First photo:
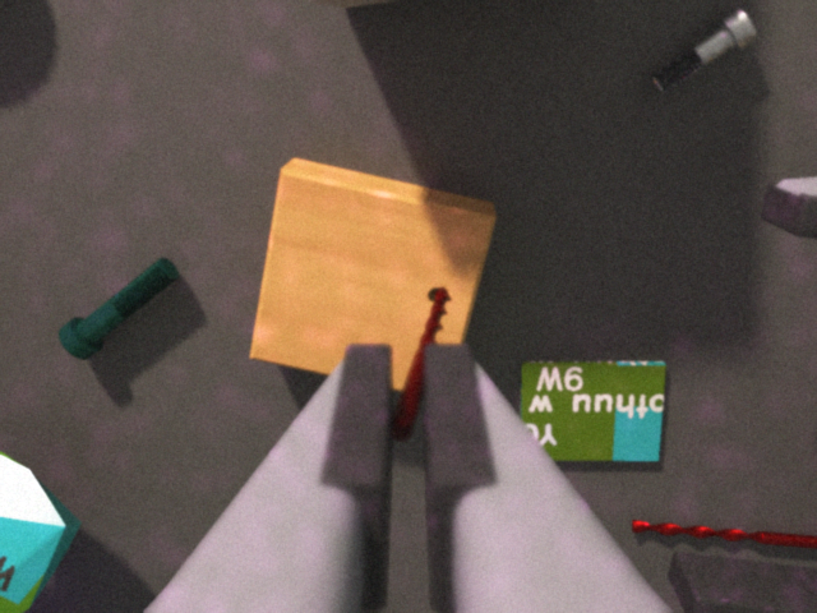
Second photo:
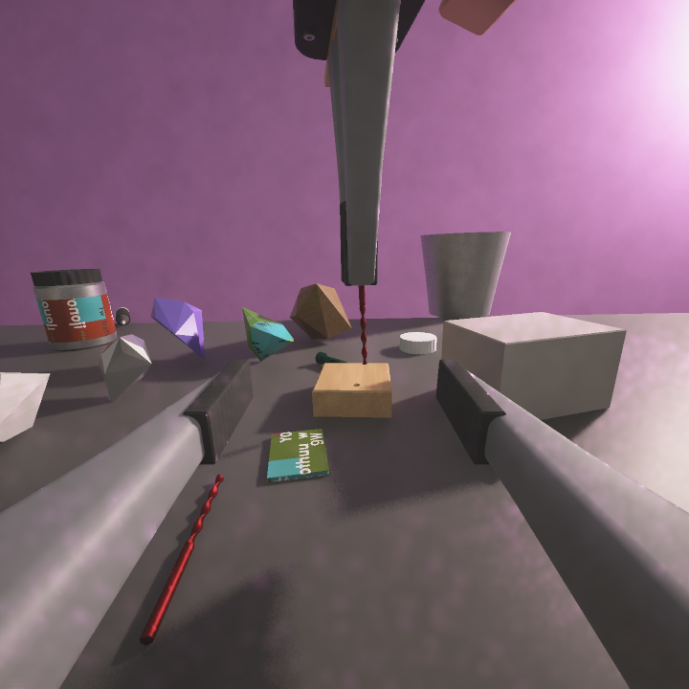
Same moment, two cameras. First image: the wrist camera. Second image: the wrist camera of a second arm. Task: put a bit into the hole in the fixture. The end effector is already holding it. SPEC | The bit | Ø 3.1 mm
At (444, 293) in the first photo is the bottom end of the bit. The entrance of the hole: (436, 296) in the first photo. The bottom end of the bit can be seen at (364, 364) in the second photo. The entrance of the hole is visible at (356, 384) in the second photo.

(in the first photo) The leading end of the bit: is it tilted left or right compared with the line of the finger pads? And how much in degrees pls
right, 8°
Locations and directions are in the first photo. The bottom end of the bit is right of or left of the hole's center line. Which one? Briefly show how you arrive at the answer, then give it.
Leading end at (444, 293), hole at (436, 296)
Gap along the axis ≈ 12.1 mm
Pushed straight in, it lands at (445, 275)
Its miss has a component of 7.6 px right
Scale that way ≈ 4.93 px/mm
Offset = 7.6 / 4.93 = 1.5 mm
Answer: right
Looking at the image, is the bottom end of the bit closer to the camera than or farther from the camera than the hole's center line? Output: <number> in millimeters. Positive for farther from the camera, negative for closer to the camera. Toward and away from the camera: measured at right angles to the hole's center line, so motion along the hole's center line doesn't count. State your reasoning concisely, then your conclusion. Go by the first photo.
The first photo: leading end at (444, 293), hole at (436, 296)
The second photo: leading end at (364, 364), hole at (356, 384)
Let g be the gap along the axis, d the offset away from the first photo's camera, and s the offset to the right in the first photo
s ≈ 1.5 mm
In the first photo it looks -0.6 mm out along the axis: 0.31 g + 0.95 d - 0.01 s = -0.6
In the second photo it looks 10.7 mm out along the axis: 0.92 g - 0.05 d - 0.39 s = 10.7
Solving: g = 12.0 mm, d = -4.5 mm
Answer: -4.5
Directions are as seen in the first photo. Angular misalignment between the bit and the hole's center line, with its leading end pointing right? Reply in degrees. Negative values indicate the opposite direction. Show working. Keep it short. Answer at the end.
Leading end at (444, 293)
50 mm back along its center line: (406, 411)
If it were straight, that would be at (442, 408)
The difference has a component of 35.3 px left
At about 7.59 px/mm, that's 35.3 / 7.59 = 4.7 mm
Its tail end leans asin(4.7 / 50) = 5° that way, so its leading end points right
Answer: 5
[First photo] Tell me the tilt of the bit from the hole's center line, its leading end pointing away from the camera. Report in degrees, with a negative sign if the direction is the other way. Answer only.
-1
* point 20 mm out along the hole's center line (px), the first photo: (435, 330)
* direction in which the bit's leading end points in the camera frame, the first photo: [0.14, -0.33, 0.93]
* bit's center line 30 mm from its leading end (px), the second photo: (362, 306)
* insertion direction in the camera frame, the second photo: [0.03, 0.96, 0.28]
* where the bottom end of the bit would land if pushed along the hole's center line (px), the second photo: (365, 385)
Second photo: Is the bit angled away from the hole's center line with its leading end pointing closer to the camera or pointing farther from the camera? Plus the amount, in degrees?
closer, 5°
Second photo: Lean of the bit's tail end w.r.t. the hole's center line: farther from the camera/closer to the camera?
farther
